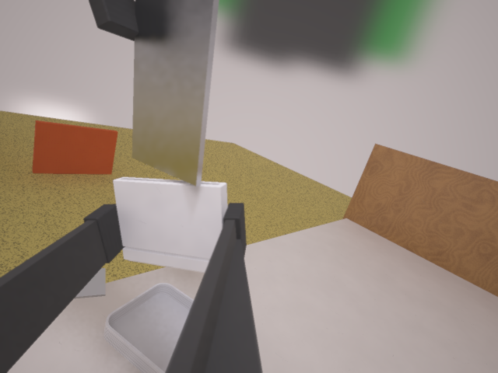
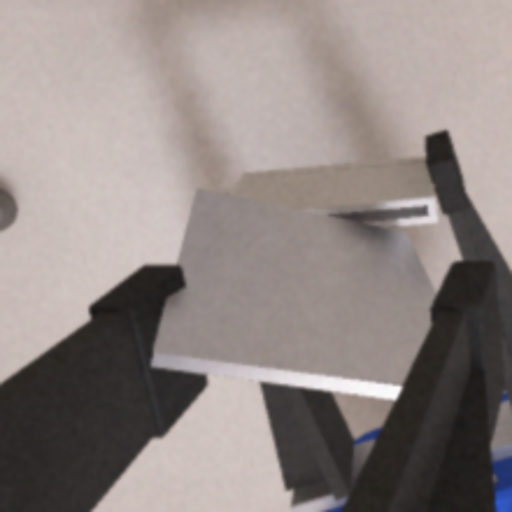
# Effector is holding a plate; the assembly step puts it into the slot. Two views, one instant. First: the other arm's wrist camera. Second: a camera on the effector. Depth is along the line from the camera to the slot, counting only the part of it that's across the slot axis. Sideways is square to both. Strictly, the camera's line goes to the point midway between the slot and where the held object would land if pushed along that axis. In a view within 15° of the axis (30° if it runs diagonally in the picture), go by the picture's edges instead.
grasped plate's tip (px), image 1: (162, 170)
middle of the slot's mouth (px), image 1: (167, 181)
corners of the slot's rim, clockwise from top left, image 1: (119, 179), (123, 177), (220, 183), (217, 185)
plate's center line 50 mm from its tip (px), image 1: (168, 64)
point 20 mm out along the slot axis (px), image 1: (163, 140)
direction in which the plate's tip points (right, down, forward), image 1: [-0.14, 0.95, 0.29]
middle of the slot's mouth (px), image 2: (326, 220)
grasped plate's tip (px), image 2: (304, 215)
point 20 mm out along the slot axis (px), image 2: (318, 246)
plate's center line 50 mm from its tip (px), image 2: (316, 289)
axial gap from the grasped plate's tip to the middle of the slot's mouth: 4.5 mm
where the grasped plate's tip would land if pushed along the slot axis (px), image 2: (306, 210)
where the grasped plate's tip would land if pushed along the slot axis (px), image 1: (163, 179)
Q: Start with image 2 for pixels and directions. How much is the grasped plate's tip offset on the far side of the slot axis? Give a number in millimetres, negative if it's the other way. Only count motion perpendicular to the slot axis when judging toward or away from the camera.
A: -1.1
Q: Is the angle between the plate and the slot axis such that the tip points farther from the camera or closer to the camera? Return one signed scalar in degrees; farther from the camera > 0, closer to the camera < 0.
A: 4
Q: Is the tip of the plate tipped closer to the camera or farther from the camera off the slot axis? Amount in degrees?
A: farther, 4°
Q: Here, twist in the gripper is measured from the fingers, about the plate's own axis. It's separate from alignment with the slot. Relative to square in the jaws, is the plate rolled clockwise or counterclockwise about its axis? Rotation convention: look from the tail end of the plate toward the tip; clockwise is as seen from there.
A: clockwise
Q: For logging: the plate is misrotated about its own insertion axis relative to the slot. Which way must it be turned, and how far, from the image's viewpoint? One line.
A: counterclockwise 22 degrees
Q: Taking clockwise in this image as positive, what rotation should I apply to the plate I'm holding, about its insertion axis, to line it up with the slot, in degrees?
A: -22°
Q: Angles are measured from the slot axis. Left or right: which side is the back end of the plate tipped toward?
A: Right
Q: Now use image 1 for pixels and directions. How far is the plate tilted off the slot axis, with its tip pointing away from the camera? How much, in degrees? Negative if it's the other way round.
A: 6
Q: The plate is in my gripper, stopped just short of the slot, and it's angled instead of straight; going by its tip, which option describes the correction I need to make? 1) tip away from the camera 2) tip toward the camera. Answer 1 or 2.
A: 2
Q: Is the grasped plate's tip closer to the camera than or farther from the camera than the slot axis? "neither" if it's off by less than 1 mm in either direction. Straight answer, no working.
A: farther
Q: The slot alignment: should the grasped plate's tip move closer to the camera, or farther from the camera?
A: closer
